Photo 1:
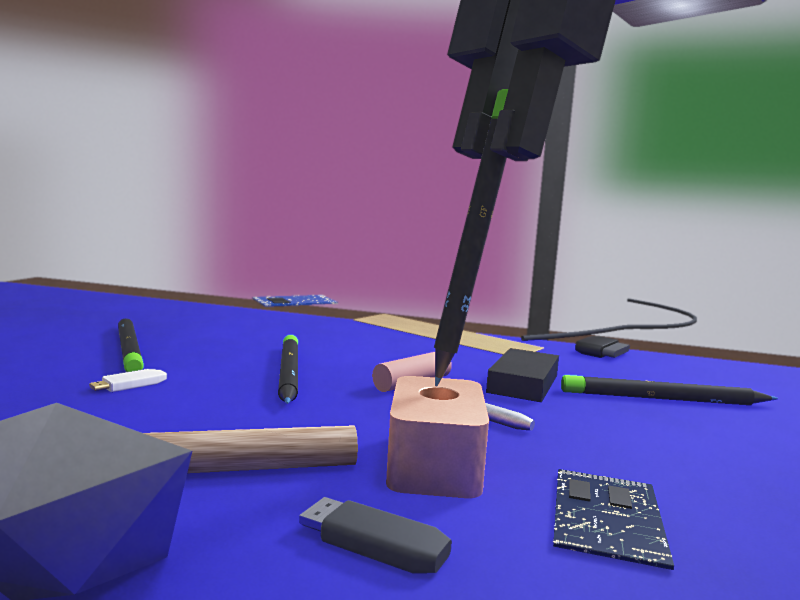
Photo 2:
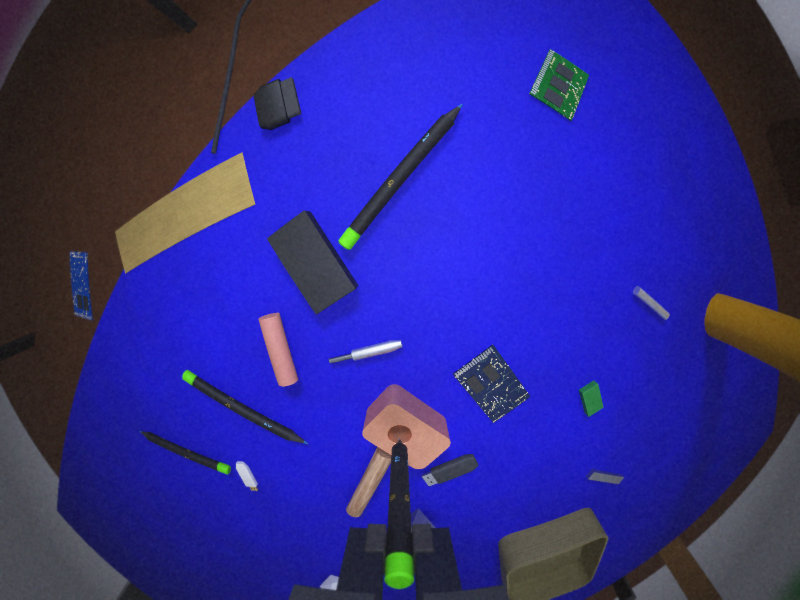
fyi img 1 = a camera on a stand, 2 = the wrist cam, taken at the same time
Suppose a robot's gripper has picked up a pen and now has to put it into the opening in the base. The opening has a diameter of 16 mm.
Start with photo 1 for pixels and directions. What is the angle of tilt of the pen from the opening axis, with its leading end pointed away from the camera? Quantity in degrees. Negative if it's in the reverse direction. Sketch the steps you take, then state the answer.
If it were straight, the pen would be seen about 73° from end-on
It's seen about 80° from end-on
Its rear end leans 80 - 73 = 7° further from the camera, so its leading end points nearer to the camera
Final answer: -7
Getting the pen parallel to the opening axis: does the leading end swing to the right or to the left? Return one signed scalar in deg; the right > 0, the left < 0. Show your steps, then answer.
Leading end at (436, 386)
50 mm back along its center line: (466, 265)
If it were straight, that would be at (445, 262)
The difference has a component of 22.2 px to the right
At about 2.55 px/mm, that's 22.2 / 2.55 = 8.7 mm
Its rear end leans asin(8.7 / 50) = 10° that way, so its leading end points to the left
Final answer: 10
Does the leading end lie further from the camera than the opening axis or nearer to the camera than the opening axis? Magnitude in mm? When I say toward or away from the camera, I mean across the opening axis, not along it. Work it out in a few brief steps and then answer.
Photo 1: leading end at (436, 386), opening at (439, 393)
Photo 2: leading end at (399, 439), opening at (399, 434)
Let g be the gap along the axis, d the offset away from photo 1's camera, and s the offset to the right in photo 1
s ≈ -1.3 mm
In photo 1 it looks 2.6 mm out along the axis: 0.95 g + 0.31 d = 2.6
In photo 2 it looks 0.0 mm across the axis (right is positive): -0.78 d + 0.63 s = 0.0
Solving: g = 3.1 mm, d = -1.0 mm
Final answer: Nearer, 1.0 mm
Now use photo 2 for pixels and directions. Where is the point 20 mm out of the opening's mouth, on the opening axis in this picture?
(399, 453)
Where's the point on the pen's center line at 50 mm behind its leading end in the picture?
(399, 479)
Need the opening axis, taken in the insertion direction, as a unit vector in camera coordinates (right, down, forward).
[0.01, -0.22, 0.98]
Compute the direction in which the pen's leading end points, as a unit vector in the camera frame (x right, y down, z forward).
[0.00, 0.00, 1.00]
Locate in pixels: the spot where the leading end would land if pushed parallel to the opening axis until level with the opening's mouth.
(399, 436)
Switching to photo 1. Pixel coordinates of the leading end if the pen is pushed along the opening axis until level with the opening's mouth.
(435, 393)
